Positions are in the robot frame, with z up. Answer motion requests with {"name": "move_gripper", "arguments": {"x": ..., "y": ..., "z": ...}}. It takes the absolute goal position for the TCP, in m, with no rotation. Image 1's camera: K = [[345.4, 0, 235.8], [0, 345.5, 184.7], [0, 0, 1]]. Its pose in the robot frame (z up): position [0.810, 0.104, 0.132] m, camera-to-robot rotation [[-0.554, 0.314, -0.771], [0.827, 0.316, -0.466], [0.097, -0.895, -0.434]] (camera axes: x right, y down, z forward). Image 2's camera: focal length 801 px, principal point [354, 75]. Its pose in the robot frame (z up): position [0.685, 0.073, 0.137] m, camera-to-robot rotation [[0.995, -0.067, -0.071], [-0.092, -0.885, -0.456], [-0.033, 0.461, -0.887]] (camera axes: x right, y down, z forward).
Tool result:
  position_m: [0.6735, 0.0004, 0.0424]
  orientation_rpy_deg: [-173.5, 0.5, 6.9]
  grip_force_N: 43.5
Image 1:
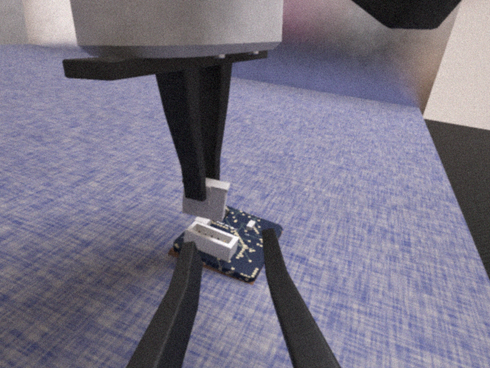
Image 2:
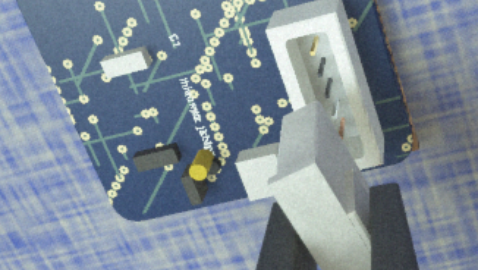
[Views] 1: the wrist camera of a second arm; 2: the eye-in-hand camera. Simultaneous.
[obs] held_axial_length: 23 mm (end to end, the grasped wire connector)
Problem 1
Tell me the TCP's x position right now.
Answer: 0.6735 m
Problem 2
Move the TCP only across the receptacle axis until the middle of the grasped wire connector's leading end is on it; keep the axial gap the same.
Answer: {"name": "move_gripper", "arguments": {"x": 0.6718, "y": 0.0075, "z": 0.0419}}
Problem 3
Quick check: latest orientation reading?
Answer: [-173.5, 0.5, 6.9]
